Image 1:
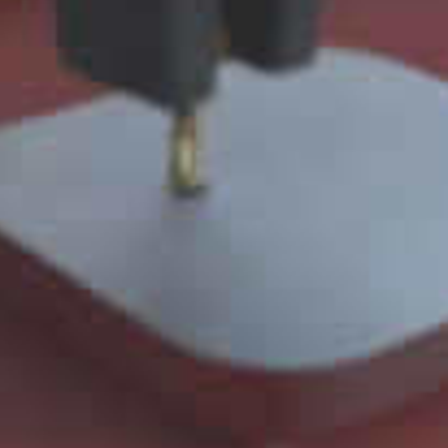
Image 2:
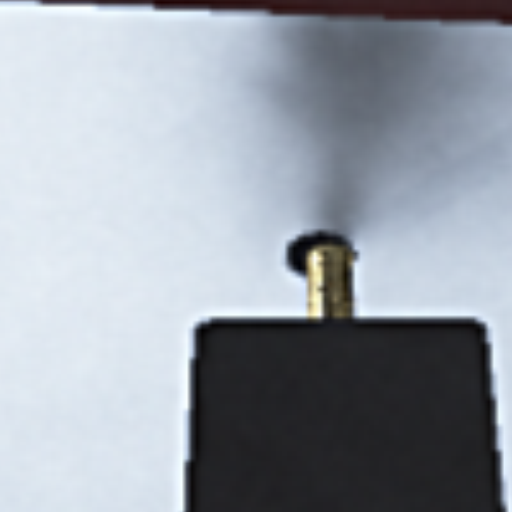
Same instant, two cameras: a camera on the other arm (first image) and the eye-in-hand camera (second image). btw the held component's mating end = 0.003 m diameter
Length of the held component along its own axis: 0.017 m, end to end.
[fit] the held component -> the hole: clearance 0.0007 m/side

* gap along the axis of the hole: 0 mm
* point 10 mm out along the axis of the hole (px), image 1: (191, 97)
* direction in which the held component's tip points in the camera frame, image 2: [0.01, -0.71, 0.71]
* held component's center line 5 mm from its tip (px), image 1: (185, 140)
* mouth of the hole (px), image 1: (187, 188)
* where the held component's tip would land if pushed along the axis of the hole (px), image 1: (183, 185)

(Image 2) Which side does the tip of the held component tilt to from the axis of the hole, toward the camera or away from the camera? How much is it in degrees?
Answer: Hard to tell from this view: probably between 12.0 degrees toward and 16.0 degrees away. A closer look or another angle would help.
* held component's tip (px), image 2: (330, 258)
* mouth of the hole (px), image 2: (320, 256)

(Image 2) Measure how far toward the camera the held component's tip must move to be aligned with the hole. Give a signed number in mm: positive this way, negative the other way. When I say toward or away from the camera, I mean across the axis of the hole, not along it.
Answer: 0

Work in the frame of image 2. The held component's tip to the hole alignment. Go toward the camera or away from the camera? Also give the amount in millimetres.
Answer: 0 mm
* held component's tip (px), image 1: (183, 184)
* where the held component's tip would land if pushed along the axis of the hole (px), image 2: (330, 256)
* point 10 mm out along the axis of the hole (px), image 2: (321, 381)
